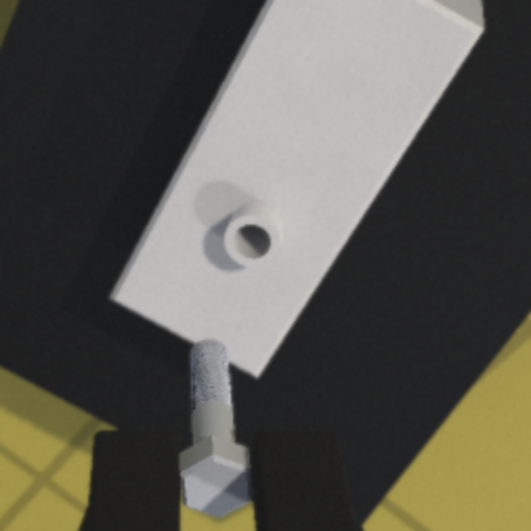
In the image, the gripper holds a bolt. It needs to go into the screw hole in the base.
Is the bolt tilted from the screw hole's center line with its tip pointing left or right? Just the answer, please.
Left
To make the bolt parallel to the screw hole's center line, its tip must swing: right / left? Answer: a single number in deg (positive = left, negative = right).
-12
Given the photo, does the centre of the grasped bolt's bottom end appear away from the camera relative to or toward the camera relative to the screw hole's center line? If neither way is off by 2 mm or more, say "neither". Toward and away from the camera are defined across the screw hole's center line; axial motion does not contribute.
neither
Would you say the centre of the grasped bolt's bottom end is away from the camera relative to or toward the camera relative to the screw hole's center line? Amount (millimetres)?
Toward, 1.4 mm
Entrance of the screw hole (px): (252, 241)
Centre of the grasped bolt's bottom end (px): (208, 353)
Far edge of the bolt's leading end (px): (203, 368)
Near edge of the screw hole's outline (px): (258, 225)
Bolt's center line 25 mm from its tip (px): (215, 476)
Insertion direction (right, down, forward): [0.21, -0.48, 0.85]
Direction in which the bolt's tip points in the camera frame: [0.00, -0.53, 0.85]
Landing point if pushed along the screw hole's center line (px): (252, 233)
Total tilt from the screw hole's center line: 13 degrees
